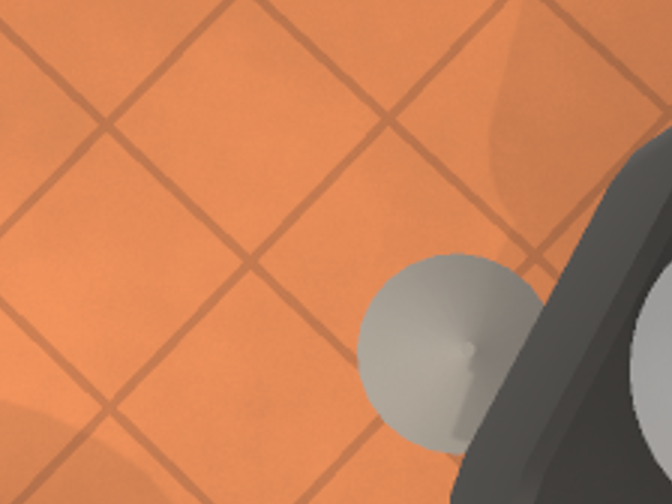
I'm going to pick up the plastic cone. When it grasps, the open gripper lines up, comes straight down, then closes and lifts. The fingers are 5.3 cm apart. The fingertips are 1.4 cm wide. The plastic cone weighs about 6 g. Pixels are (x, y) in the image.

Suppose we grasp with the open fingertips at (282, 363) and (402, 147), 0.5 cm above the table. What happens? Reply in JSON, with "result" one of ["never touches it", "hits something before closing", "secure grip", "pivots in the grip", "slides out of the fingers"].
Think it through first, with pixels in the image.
Way in: clear.
Between the pads: nothing. They close 1.2 cm to the side of it.
Answer: {"result": "never touches it"}
